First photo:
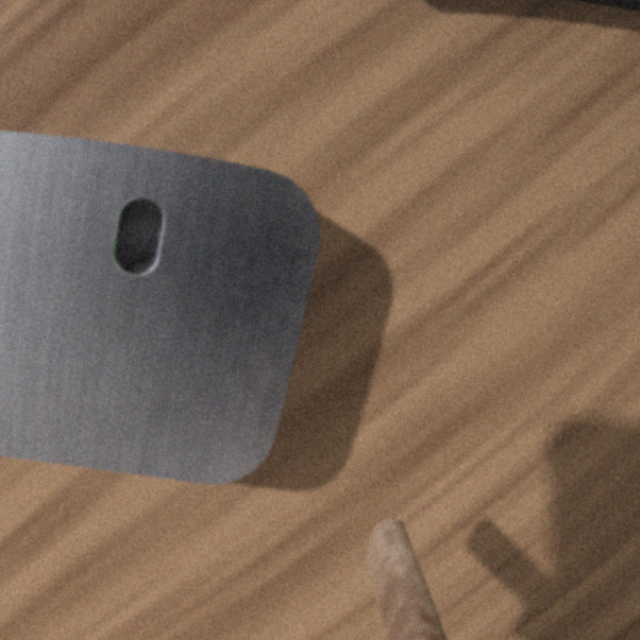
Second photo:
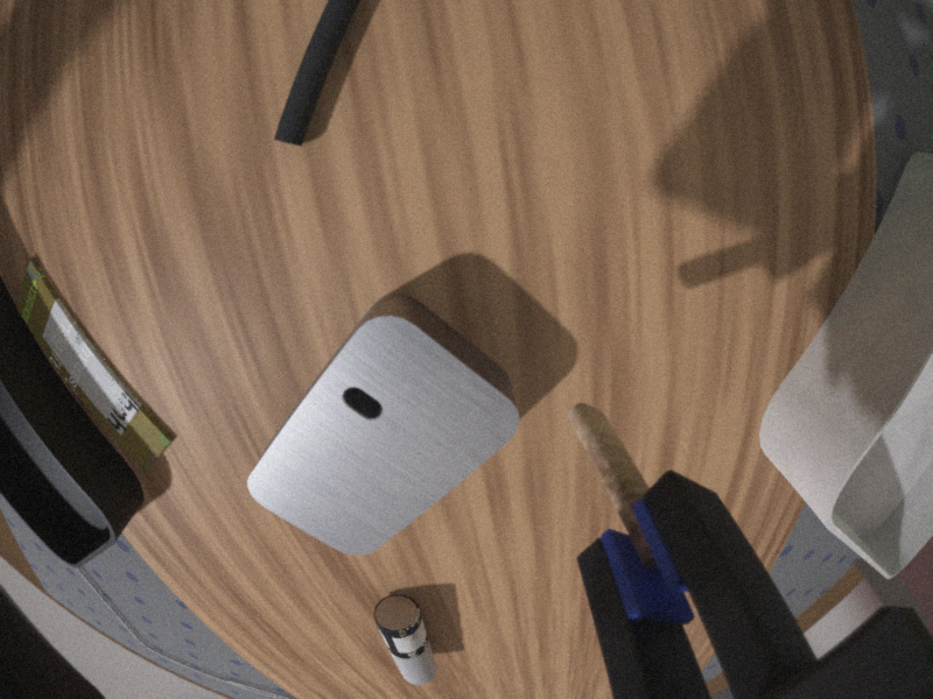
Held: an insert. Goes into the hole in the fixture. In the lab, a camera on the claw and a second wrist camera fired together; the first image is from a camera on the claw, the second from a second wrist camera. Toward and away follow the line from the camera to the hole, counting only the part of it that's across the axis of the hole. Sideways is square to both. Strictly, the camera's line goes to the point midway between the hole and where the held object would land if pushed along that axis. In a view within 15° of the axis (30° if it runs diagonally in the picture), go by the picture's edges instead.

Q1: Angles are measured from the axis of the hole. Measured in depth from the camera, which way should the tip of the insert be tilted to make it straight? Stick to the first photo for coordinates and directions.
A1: Away from the camera
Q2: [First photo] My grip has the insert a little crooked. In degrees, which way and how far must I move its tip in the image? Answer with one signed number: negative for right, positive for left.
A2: 9°
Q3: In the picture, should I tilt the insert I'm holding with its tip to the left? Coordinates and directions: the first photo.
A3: Yes
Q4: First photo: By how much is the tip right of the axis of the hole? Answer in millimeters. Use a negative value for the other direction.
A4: +7
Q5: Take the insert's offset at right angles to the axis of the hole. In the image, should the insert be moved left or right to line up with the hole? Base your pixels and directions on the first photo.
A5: Left
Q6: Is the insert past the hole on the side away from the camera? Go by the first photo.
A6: Yes
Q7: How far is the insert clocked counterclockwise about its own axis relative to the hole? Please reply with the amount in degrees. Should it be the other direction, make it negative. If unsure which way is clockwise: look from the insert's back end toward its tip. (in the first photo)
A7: +10
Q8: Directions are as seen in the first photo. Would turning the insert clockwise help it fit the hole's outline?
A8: Yes.
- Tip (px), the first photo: (385, 544)
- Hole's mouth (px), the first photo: (138, 236)
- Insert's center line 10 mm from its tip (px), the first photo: (405, 607)
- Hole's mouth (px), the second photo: (362, 404)
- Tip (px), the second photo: (586, 415)
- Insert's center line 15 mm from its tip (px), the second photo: (621, 476)
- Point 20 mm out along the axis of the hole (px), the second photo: (342, 462)
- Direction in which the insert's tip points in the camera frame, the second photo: [-0.17, -0.53, 0.83]
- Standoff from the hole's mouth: 16 mm
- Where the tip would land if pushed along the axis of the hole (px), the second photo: (565, 374)
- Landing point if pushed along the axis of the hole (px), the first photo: (347, 484)
